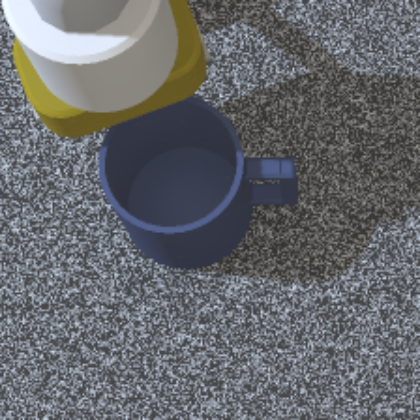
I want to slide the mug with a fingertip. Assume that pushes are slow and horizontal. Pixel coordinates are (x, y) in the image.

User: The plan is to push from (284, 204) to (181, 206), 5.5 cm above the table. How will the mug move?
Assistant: It slides, and turns clockwise by about 25° (seen from above).
